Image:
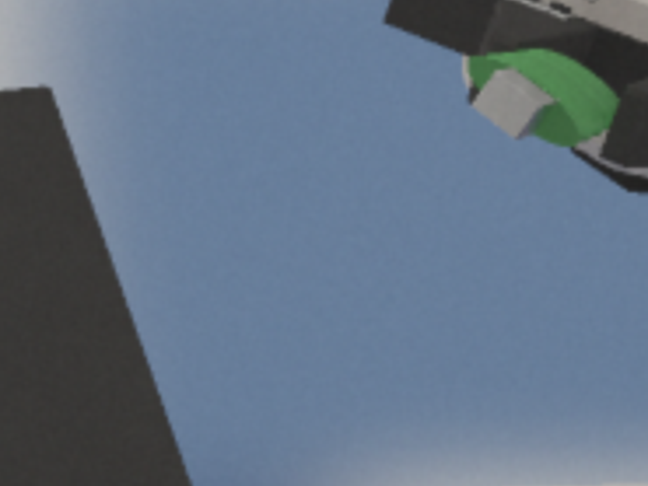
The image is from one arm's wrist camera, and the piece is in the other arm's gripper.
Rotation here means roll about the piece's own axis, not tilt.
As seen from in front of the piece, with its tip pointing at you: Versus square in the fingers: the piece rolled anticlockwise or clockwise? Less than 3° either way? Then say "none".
Clockwise

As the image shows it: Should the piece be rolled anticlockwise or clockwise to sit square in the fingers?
Anticlockwise
